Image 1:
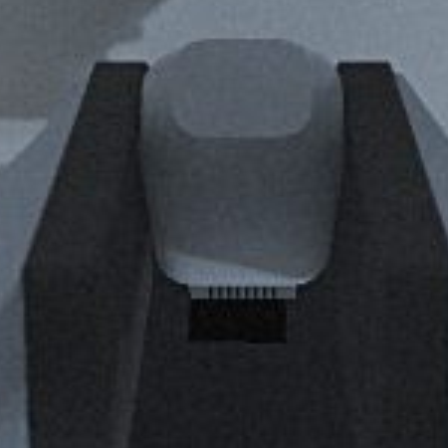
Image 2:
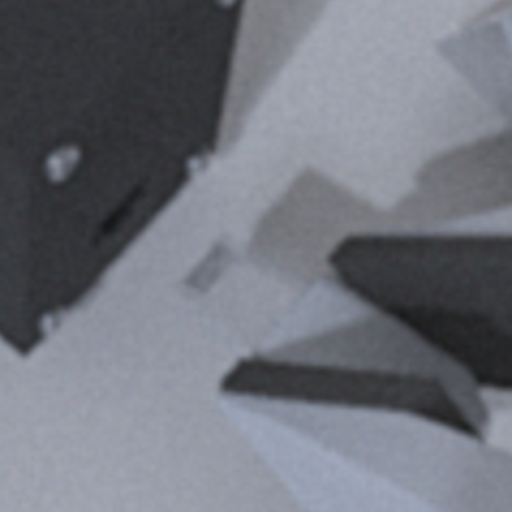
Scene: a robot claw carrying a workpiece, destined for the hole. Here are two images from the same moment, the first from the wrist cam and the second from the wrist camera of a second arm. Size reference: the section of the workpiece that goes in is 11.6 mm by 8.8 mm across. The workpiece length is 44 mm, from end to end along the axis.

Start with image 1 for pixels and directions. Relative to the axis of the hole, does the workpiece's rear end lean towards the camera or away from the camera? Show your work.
If it were straight, the workpiece would be seen about 26° from end-on
It's seen about 20° from end-on
Its rear end leans 26 - 20 = 6° towards the camera, so its tip points away from the camera
Final answer: Towards
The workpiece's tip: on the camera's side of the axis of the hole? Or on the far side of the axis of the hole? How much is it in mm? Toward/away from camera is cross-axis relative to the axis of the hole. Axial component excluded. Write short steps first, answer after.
Image 1: tip at [242, 269], hole at [237, 314]
Image 2: tip at [199, 271], hole at [122, 209]
Let g be the gap along the axis, d the offset away from image 1's camera, and s the offset to the right in image 1
s ≈ 0.7 mm
In image 1 it looks 4.8 mm out along the axis: 0.41 g + 0.91 d - 0.01 s = 4.8
In image 2 it looks 13.5 mm out along the axis: 0.97 g + 0.23 d - 0.09 s = 13.5
Solving: g = 14.3 mm, d = -1.1 mm
Final answer: Camera's side, 1.1 mm
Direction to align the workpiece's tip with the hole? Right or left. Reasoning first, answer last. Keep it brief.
Tip at [242, 269], hole at [237, 314]
Gap along the axis ≈ 14.3 mm
Pushed straight in, it lands at [243, 324]
Its miss has a component of 6.1 px right
Scale that way ≈ 8.23 px/mm
Offset = 6.1 / 8.23 = 0.7 mm
Final answer: Left
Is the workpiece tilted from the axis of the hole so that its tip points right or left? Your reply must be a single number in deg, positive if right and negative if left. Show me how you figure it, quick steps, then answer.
Tip at [242, 269]
30 mm back along its center line: [242, 157]
If it were straight, that would be at [241, 126]
The difference has a component of 0.1 px right
At about 10.51 px/mm, that's 0.1 / 10.51 = 0.0 mm
Its rear end leans asin(0.0 / 30) = 0° that way
Final answer: 0
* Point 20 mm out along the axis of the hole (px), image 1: [235, 236]
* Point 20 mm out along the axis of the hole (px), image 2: [234, 295]
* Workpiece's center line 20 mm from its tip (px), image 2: [315, 352]
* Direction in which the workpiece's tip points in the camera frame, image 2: [-0.77, -0.52, 0.36]
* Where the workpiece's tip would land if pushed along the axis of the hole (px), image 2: [119, 210]
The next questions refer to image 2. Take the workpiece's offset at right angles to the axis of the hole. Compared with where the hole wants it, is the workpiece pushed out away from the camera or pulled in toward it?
Pulled in
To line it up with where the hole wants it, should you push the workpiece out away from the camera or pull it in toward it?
Push out
